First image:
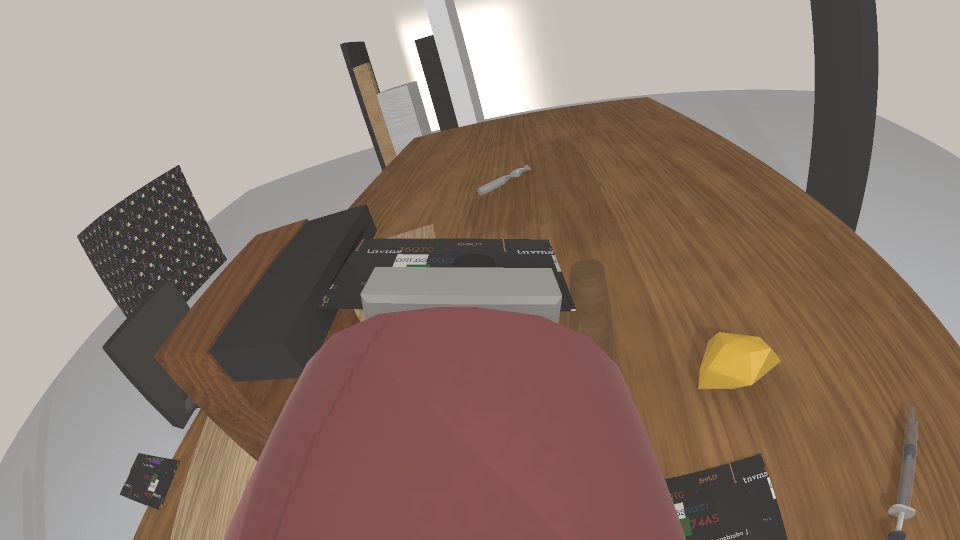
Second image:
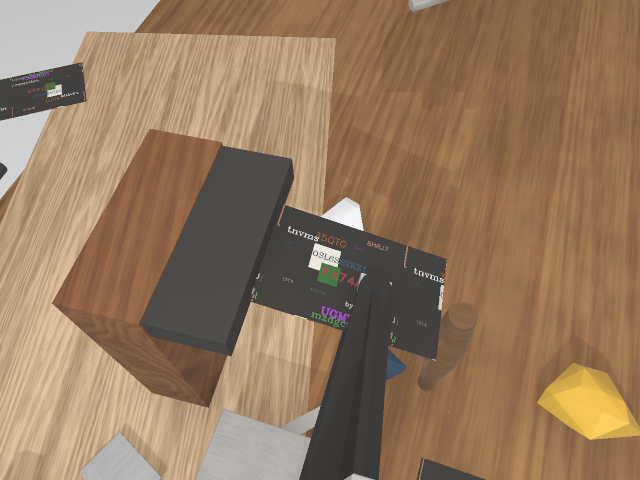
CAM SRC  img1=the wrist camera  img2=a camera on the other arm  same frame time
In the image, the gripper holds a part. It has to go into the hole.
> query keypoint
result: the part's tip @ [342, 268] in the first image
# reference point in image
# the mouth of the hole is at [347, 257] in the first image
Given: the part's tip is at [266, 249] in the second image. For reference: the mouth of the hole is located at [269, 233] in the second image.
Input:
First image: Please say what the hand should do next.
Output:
Tilt the part's tail end 12.2° up in the image and 7.0° closer to the camera, pivoting on its tip. Roll it 4.6° counterclockwise, as seen from its tail end. Shift the part 3.6 mm up in the image and 8.2 mm farther from the camera. Then guide it straight in.
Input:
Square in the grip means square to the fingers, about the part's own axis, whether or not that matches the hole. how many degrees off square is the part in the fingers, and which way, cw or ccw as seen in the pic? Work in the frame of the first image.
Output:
2.3° ccw
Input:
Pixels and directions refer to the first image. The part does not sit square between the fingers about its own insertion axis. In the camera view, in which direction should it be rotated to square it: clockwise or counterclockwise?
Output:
Clockwise
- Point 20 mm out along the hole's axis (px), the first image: [390, 248]
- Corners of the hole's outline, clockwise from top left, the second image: [286, 185], [286, 188], [251, 286], [251, 284]
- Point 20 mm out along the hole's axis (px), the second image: [311, 242]
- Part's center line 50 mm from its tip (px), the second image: [369, 283]
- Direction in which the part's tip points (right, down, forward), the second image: [-0.95, -0.31, -0.07]
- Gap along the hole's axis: 1.0 mm
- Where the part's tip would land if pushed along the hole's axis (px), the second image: [263, 248]
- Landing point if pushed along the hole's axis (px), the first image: [340, 268]
